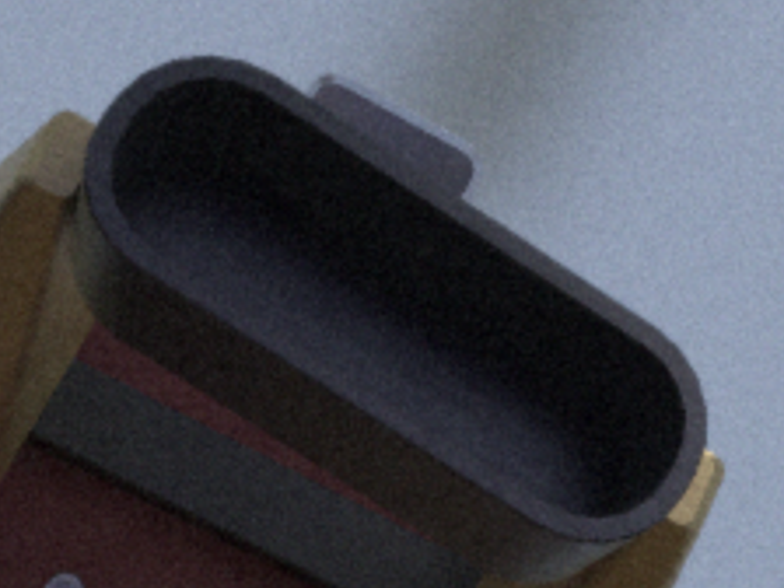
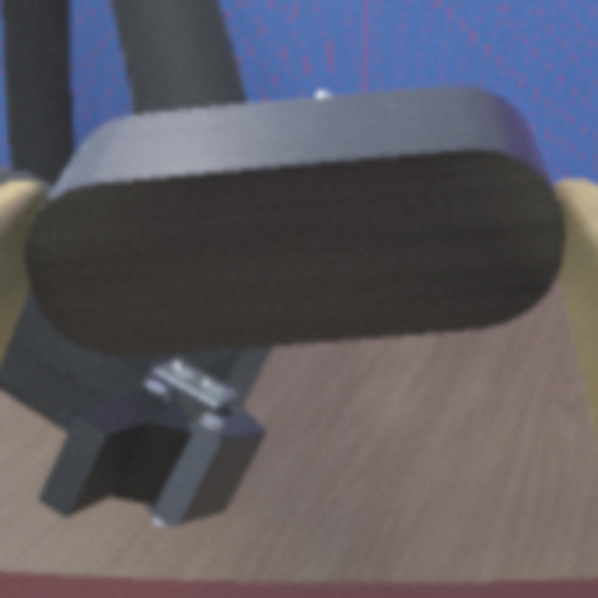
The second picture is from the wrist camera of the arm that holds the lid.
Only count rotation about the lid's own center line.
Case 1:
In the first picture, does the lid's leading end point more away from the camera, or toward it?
Toward
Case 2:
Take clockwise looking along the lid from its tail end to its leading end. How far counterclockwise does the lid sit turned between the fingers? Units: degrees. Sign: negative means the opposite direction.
+5
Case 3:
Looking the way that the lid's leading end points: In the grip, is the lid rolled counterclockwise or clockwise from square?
Counterclockwise
